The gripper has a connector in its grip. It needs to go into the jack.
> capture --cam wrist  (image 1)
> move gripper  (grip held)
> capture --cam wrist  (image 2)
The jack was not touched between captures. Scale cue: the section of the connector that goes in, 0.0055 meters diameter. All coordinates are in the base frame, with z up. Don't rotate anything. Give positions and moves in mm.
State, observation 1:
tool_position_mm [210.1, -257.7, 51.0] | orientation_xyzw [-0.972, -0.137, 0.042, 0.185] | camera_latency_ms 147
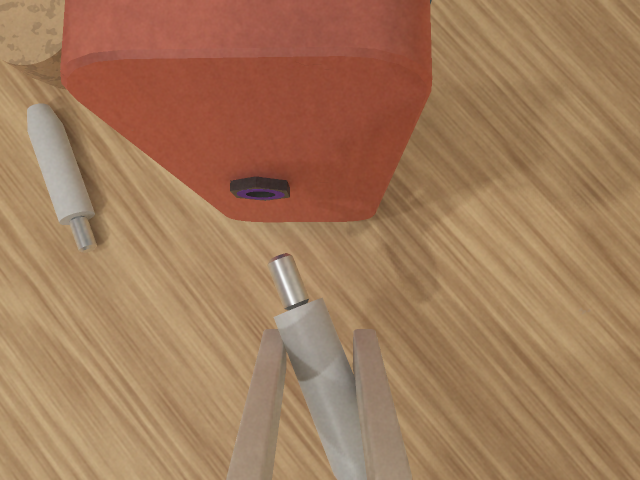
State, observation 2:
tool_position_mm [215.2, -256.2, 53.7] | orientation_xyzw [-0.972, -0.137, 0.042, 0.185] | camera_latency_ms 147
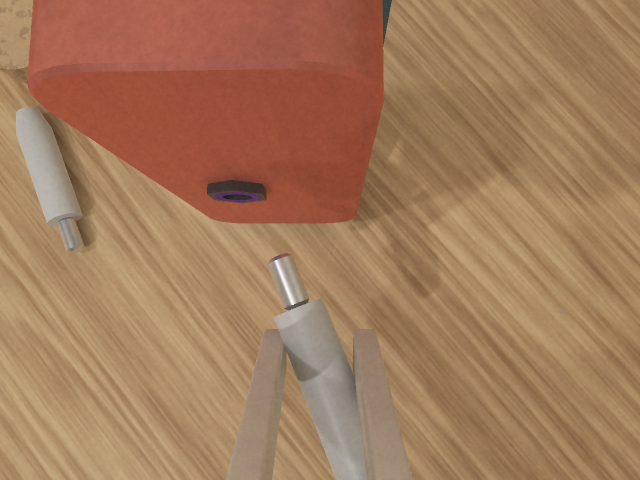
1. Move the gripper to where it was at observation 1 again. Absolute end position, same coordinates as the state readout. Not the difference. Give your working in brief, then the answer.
Now at [215.2, -256.2, 53.7]
Move by [-5.1, -1.5, -2.7]
x: 215.2 - 5.1 = 210.1
y: -256.2 - 1.5 = -257.7
z: 53.7 - 2.7 = 51.0
Answer: [210.1, -257.7, 51.0]
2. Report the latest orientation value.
[-0.972, -0.137, 0.042, 0.185]
